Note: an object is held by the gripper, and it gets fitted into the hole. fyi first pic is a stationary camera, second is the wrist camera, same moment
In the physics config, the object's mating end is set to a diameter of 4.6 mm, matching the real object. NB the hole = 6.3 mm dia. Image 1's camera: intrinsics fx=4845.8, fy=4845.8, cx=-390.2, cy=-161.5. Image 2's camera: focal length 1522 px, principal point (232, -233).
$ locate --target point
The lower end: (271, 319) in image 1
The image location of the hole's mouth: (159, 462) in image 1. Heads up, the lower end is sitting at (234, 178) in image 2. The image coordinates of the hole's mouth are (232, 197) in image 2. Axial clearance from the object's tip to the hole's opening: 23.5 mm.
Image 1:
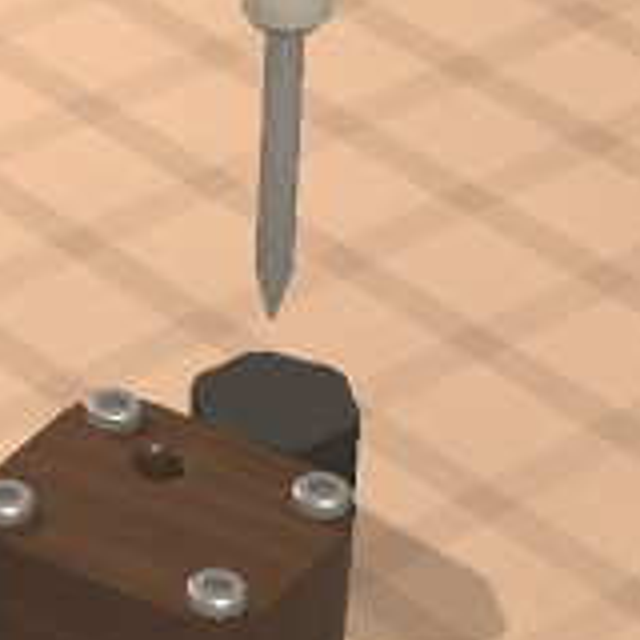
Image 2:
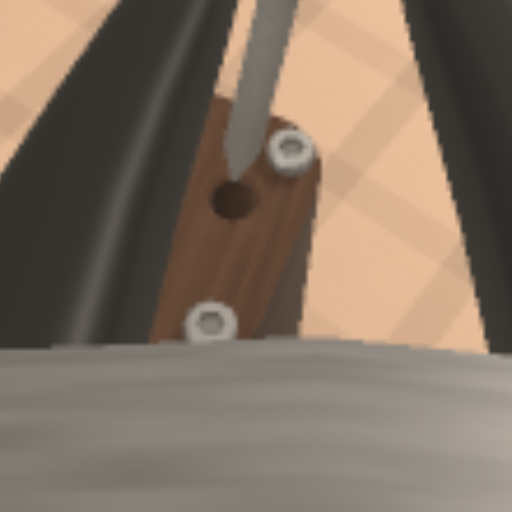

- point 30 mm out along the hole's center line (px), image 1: (172, 256)
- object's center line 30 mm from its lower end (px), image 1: (282, 90)
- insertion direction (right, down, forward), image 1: [0.00, 0.88, 0.47]
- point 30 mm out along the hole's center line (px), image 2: (241, 66)
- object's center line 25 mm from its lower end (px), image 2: (265, 49)
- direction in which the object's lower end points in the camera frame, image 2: [-0.14, 0.76, 0.63]
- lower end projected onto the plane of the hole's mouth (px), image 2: (227, 277)
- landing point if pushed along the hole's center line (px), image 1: (260, 481)

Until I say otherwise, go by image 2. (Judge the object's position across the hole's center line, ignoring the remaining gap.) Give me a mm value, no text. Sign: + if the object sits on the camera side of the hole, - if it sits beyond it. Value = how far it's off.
12.4

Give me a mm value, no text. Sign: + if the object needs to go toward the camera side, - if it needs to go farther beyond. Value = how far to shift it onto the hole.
-12.4

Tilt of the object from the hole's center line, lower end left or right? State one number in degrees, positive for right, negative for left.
-5.8

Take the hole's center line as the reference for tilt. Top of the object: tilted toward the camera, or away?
Away

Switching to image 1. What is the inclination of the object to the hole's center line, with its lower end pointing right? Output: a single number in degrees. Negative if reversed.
+1.2
